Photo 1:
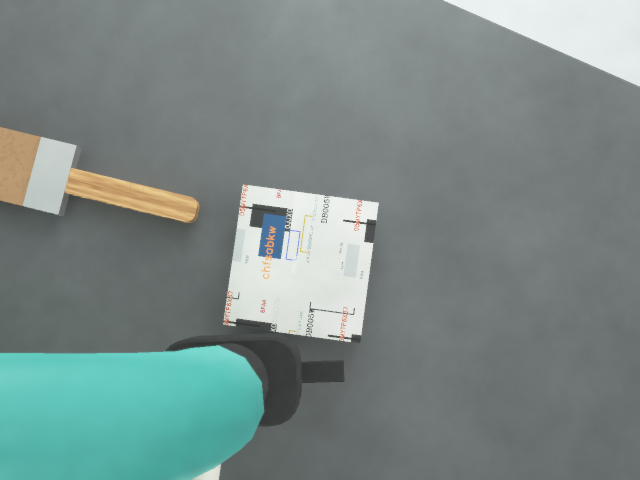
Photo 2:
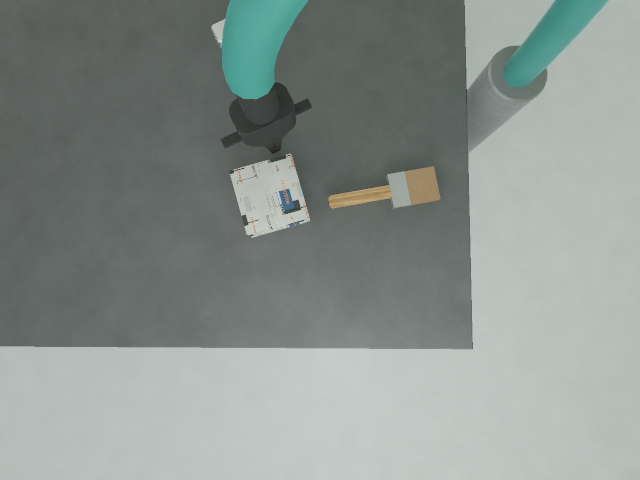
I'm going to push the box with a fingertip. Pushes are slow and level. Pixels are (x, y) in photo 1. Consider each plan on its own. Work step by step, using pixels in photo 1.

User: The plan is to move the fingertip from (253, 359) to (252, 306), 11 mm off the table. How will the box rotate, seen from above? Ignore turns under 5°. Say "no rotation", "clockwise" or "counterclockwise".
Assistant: Center of mass: (302, 264)
Looking along the push, its line passes 36 mm left of the center of mass.
Pushing on the left turns it clockwise.
Answer: clockwise

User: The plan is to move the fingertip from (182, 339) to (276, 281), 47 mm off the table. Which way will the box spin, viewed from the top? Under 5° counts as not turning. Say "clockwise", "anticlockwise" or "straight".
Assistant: Center of mass: (302, 264)
Looking along the push, its line passes 1 mm right of the center of mass.
The fingertip meets that side 40° from head-on, so it slides along it, and the force ends up right of the center of mass.
That turns it counterclockwise.
Answer: anticlockwise

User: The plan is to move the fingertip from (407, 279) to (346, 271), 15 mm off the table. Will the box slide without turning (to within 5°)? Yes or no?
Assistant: Center of mass: (302, 264)
The line of the push goes through the center of mass.
That leaves almost no lever to turn it.
Answer: Yes

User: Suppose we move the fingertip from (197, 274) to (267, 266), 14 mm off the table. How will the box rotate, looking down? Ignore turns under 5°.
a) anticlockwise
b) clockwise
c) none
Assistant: Center of mass: (302, 264)
Looking along the push, its line passes 2 mm left of the center of mass.
That leaves almost no lever to turn it.
Answer: c
